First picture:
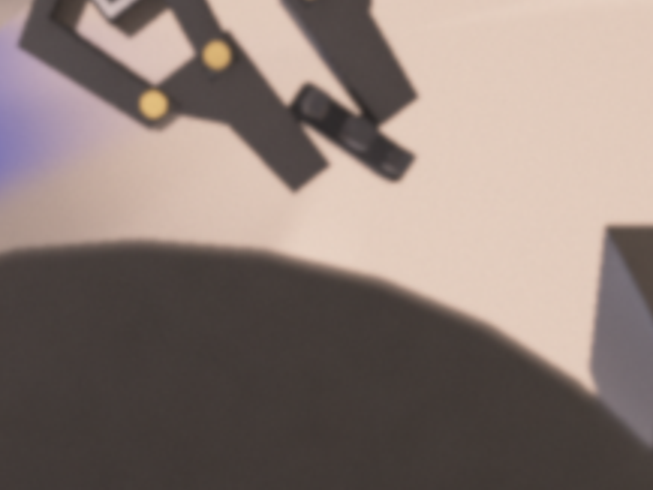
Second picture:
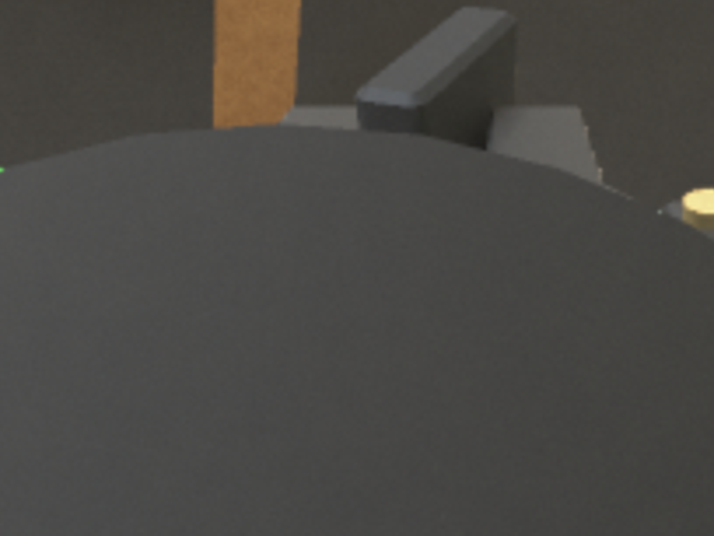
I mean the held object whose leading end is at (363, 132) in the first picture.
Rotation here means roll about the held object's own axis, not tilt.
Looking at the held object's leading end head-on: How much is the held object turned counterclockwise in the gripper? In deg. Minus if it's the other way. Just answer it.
18
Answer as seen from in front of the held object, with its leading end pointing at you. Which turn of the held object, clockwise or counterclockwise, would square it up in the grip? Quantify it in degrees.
Clockwise, 18 deg
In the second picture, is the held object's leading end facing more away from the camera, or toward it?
Away
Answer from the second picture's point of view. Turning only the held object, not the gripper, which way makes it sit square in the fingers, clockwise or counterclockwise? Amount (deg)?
Counterclockwise, 18 deg
